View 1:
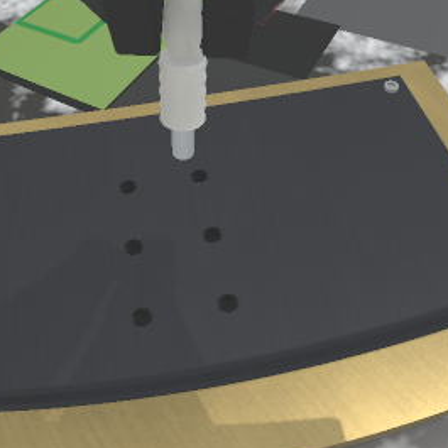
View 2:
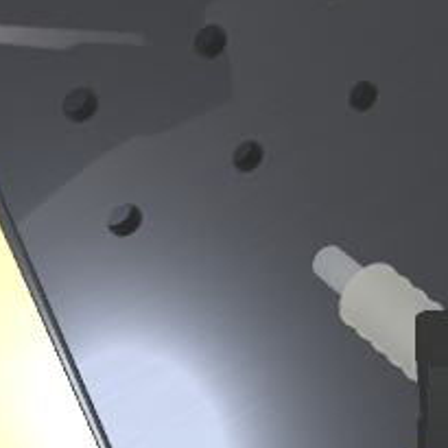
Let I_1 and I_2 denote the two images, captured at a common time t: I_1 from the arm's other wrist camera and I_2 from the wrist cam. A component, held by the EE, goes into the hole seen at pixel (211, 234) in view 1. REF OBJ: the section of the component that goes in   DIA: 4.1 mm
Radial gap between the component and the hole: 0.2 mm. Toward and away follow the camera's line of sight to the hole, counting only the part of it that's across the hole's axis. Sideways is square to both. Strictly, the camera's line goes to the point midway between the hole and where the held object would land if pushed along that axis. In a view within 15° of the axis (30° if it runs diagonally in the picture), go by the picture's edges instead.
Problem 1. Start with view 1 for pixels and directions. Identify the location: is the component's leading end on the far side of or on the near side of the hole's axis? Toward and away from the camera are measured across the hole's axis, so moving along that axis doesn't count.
near side

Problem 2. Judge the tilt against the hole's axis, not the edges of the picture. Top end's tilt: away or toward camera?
away

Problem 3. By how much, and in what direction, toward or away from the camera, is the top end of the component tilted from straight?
4° away from the camera

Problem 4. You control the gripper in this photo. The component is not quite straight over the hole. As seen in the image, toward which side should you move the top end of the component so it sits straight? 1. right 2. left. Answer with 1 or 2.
2
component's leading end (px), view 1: (183, 152)
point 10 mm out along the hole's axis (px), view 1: (208, 207)
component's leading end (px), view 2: (326, 260)
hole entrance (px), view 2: (248, 156)
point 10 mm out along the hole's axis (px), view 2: (281, 184)
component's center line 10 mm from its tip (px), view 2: (377, 302)
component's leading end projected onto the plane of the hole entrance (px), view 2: (202, 152)
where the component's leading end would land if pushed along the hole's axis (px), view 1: (199, 257)

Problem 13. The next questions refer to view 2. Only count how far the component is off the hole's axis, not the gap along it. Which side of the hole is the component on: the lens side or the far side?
the lens side

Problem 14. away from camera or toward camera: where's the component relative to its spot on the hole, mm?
toward camera, 6.2 mm
